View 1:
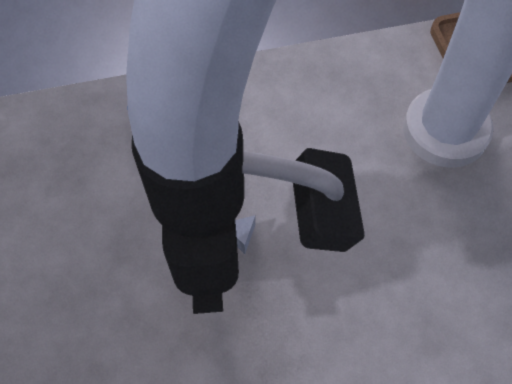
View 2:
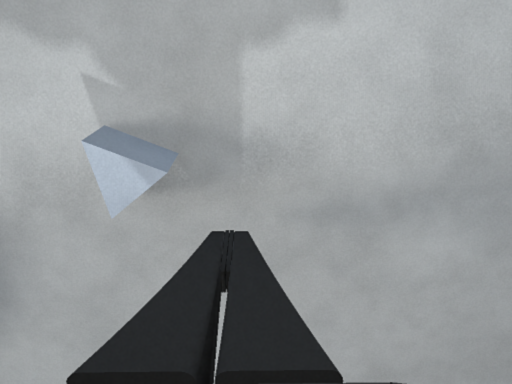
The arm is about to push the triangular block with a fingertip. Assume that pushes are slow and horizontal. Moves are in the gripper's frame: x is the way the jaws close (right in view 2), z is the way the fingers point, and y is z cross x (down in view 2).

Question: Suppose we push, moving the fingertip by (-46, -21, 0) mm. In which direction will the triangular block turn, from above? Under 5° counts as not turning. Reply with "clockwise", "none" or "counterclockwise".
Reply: clockwise

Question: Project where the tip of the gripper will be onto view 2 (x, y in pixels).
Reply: (113, 194)

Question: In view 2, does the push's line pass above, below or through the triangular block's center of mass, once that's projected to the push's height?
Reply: Below it

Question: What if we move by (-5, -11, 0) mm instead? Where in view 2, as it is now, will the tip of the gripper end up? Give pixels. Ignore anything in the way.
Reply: (217, 217)

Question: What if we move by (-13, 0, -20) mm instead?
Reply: (191, 268)

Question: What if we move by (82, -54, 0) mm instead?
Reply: (449, 108)
